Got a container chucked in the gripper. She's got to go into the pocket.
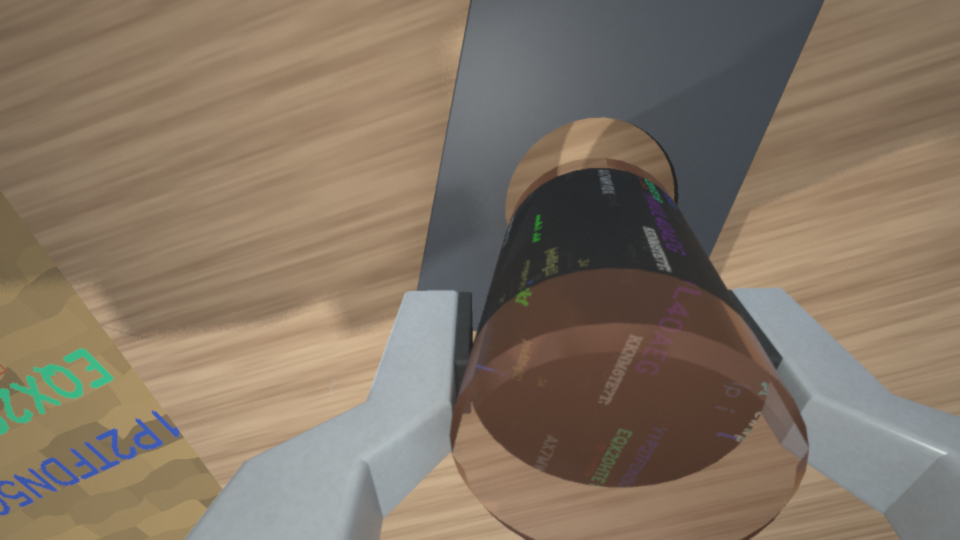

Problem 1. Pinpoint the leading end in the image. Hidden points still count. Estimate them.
(590, 237)

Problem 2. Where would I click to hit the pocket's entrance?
(591, 208)

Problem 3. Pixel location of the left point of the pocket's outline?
(505, 208)

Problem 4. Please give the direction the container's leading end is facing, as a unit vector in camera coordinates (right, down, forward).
[0.16, -0.47, 0.87]

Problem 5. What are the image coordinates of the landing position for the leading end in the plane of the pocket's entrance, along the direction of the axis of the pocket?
(585, 230)

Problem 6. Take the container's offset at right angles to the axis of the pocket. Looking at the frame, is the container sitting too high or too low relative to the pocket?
Too low

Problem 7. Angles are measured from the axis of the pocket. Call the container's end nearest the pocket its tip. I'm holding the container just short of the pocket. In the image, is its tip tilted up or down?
Up

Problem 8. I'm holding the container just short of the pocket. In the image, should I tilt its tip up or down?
Down

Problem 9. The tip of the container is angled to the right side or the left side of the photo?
It is angled to the right side.

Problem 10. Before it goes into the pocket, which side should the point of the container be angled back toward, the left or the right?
It should be angled back toward the left.

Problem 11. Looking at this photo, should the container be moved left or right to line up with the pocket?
It should be moved right.

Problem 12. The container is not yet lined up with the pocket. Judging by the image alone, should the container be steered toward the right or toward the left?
Toward the right
